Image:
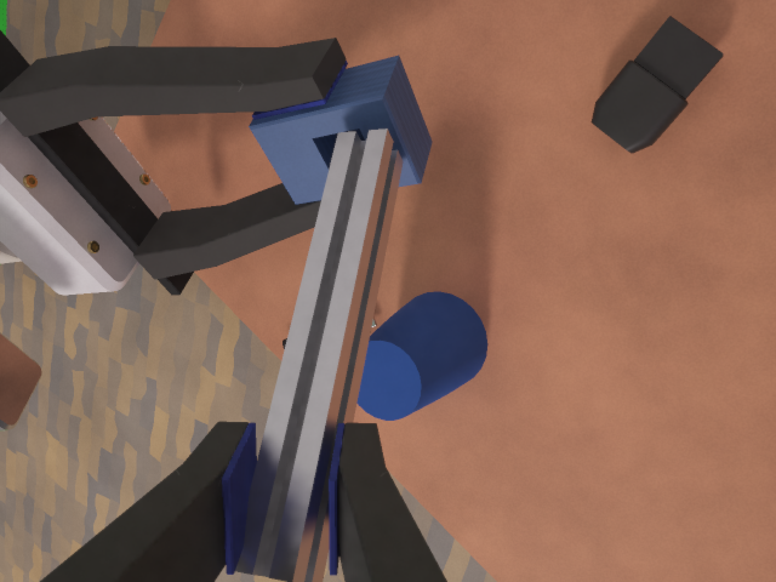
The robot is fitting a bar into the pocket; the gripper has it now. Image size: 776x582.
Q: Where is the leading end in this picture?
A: (371,147)
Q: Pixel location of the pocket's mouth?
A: (346,155)
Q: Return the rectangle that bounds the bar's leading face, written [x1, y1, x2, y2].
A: [338, 128, 403, 164]
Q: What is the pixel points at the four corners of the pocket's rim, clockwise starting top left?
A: (312,138), (359,128), (379,171), (333,179)
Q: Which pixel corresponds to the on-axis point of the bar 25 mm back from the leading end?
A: (355,221)
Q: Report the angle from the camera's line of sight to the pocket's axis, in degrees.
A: 41°
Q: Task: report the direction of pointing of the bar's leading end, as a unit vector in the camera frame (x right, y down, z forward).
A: [0.17, -0.90, 0.40]
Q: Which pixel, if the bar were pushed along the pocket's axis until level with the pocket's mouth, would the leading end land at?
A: (373,142)
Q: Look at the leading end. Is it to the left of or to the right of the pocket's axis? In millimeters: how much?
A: Right, 6 mm
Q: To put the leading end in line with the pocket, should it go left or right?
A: Left
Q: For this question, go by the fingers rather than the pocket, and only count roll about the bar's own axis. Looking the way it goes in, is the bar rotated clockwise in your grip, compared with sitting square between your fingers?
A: No
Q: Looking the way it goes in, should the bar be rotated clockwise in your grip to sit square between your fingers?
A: Yes
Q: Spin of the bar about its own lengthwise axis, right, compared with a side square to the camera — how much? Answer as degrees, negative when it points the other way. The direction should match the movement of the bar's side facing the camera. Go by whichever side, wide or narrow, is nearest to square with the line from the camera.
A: -27
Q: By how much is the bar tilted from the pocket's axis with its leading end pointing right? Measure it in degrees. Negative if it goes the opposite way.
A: -7
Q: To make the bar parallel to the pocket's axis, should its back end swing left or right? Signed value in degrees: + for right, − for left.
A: -7
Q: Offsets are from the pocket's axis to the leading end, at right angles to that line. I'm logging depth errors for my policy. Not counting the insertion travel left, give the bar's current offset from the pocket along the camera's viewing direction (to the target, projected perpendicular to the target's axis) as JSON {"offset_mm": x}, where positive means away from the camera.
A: {"offset_mm": -8}
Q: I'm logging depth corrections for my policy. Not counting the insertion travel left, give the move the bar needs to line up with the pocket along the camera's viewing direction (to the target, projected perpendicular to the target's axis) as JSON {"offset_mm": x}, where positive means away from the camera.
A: {"offset_mm": 8}
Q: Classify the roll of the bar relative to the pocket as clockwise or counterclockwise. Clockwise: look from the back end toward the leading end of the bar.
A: Clockwise
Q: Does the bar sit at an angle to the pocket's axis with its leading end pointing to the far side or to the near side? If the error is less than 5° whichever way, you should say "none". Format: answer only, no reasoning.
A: Near side
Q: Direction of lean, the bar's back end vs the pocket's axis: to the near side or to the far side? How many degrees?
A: Far side, 14°
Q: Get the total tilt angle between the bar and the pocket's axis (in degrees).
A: 16°
